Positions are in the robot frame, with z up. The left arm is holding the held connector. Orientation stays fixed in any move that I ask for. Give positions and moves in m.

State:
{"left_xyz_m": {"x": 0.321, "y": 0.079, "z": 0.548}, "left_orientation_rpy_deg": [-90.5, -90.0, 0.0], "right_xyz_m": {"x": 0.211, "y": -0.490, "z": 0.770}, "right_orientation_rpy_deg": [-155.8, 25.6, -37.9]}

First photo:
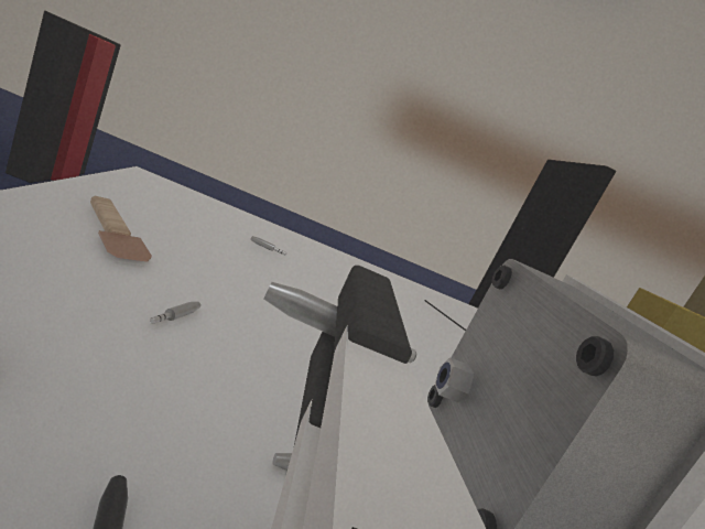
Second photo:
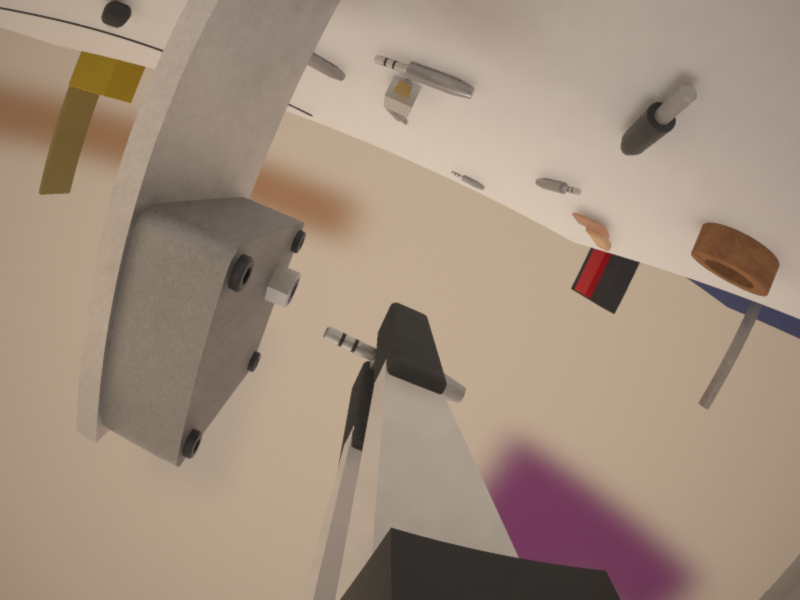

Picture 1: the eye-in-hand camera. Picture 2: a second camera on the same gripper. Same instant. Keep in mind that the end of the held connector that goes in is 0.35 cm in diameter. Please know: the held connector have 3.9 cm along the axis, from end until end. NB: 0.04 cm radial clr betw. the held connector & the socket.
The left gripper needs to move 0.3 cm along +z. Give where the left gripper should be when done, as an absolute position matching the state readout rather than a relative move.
{"x": 0.321, "y": 0.079, "z": 0.551}
